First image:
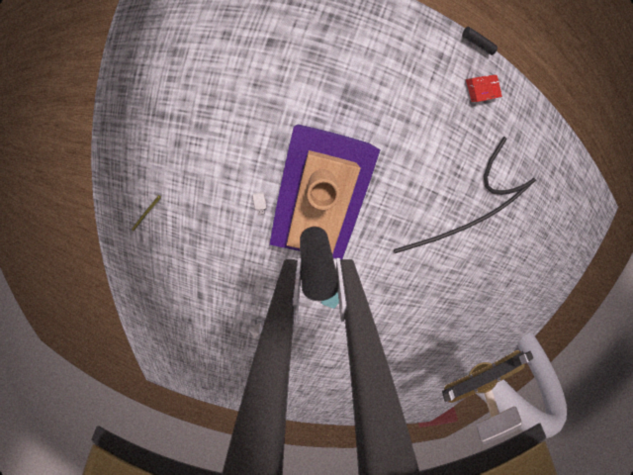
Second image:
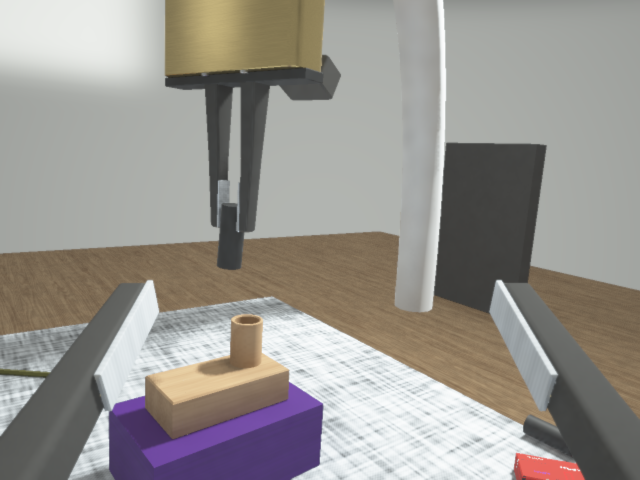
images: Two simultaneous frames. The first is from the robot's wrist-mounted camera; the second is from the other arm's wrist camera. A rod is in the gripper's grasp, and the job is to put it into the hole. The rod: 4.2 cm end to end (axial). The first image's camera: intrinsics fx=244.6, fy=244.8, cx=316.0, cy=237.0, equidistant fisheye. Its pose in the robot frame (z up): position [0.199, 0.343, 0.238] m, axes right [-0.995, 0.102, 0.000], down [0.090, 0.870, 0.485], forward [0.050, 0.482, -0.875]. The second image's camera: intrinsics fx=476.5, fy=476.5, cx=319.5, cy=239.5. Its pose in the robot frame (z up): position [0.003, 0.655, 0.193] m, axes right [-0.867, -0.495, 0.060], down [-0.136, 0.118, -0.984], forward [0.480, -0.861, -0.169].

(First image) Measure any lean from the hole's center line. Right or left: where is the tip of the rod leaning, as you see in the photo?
left
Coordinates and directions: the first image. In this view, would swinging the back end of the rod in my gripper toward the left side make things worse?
No
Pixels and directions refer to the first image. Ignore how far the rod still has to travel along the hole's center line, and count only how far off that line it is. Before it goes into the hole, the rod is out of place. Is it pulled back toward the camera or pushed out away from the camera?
Pushed out
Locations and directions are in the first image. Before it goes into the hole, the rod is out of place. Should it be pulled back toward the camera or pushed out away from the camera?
Pulled back
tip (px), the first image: (313, 239)
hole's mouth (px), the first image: (323, 195)
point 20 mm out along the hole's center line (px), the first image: (324, 205)
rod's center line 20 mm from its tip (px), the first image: (316, 258)
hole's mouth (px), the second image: (247, 319)
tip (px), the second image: (229, 266)
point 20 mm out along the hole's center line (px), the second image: (248, 291)
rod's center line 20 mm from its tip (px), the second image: (231, 237)
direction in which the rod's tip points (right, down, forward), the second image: [-0.12, 0.97, 0.21]
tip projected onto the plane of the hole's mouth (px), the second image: (227, 321)
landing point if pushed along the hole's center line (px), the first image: (314, 212)
